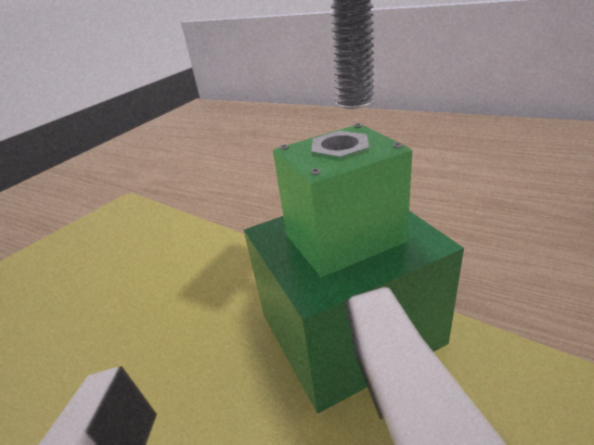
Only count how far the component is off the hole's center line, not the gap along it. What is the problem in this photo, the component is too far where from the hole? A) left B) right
B
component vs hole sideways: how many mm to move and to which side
8.7 mm, left
